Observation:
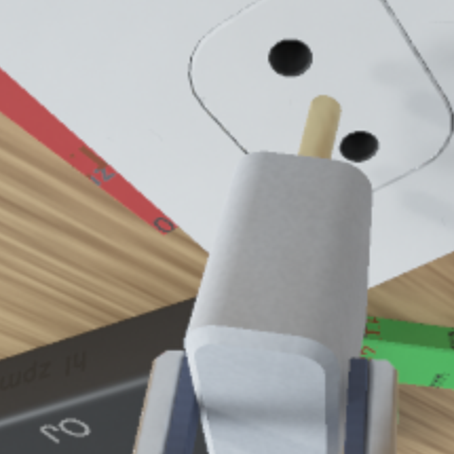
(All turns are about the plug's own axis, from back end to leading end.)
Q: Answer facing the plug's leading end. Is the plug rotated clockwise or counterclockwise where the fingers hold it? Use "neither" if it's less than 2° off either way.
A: neither
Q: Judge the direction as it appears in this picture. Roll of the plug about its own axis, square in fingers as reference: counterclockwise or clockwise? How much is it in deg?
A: 0°
